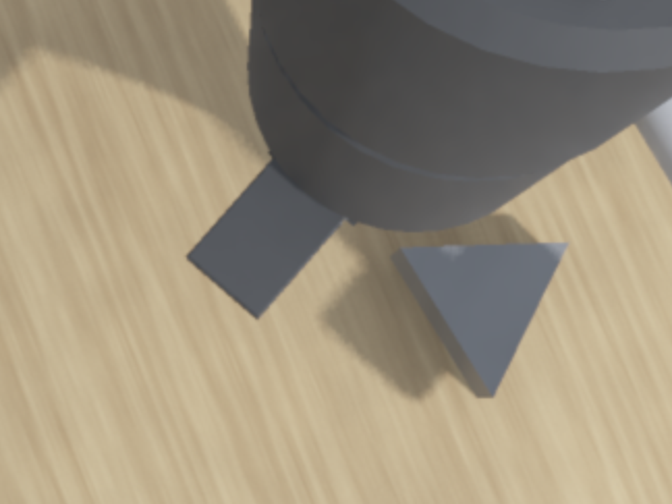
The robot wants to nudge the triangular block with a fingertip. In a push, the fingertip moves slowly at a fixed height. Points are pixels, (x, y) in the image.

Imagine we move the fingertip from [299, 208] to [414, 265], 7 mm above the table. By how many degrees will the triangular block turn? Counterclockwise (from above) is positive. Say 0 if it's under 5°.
0
